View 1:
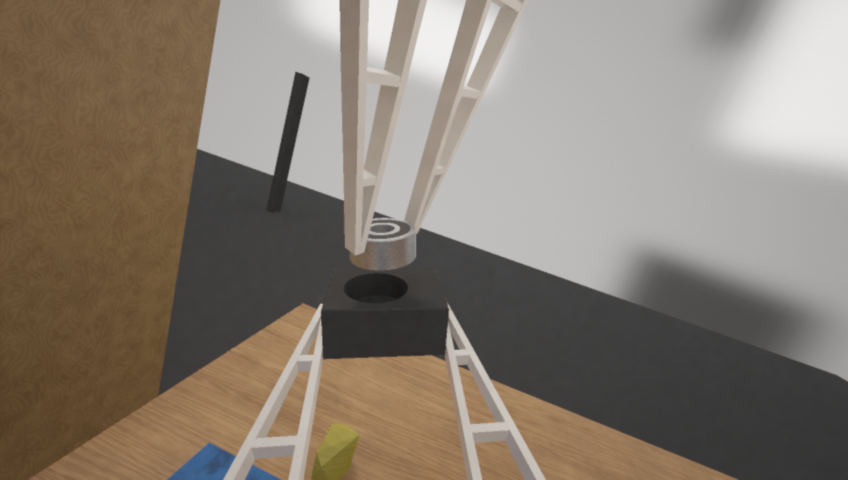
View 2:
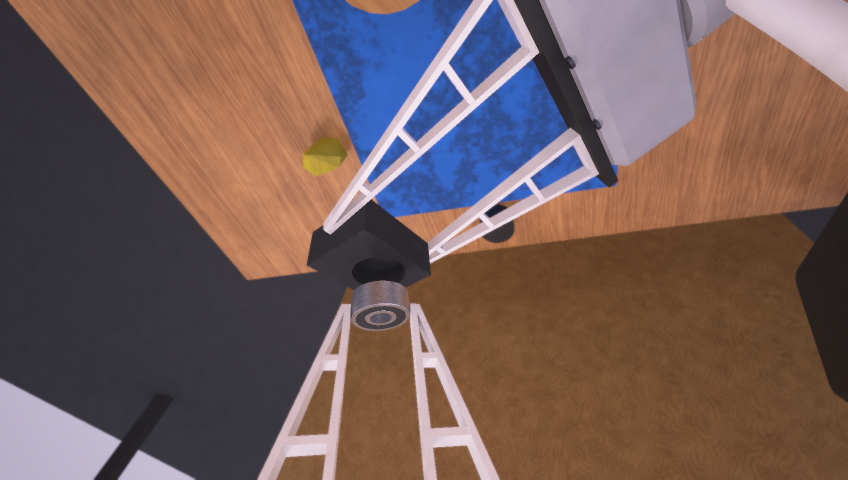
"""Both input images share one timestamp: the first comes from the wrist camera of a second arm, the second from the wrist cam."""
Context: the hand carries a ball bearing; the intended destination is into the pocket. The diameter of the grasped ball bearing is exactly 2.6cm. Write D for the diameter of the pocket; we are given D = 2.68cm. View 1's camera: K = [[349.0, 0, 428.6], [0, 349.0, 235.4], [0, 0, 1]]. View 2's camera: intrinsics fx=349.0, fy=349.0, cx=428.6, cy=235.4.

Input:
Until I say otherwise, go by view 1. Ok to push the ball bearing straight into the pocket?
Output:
No. Tilt the ball bearing's rear end 3.1° to the right, pivoting on its leading end. Move the ball bearing 2.6 mm to the left and 3.2 mm further from the camera. Then push it straight in.
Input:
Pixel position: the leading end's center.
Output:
(383, 255)
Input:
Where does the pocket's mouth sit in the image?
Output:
(376, 286)
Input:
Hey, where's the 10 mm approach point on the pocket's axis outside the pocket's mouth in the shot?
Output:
(376, 265)
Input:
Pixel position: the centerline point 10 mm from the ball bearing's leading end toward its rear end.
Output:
(382, 232)
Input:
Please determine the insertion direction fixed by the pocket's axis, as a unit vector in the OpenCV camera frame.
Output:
[-0.06, 0.94, 0.33]
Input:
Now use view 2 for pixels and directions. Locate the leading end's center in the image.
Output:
(379, 295)
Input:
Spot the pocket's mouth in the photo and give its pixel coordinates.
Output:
(379, 273)
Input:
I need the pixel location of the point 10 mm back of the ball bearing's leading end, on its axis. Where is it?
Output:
(380, 315)
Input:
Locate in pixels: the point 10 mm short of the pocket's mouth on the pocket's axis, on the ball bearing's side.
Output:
(378, 290)
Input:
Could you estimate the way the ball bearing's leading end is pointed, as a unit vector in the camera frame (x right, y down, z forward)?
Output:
[-0.13, -0.77, 0.63]
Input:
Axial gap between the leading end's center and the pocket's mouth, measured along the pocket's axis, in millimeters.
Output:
15.6 mm
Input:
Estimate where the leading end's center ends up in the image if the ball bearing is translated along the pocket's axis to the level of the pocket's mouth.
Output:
(380, 268)
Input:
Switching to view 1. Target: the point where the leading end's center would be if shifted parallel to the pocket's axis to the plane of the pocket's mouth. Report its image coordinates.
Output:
(382, 290)
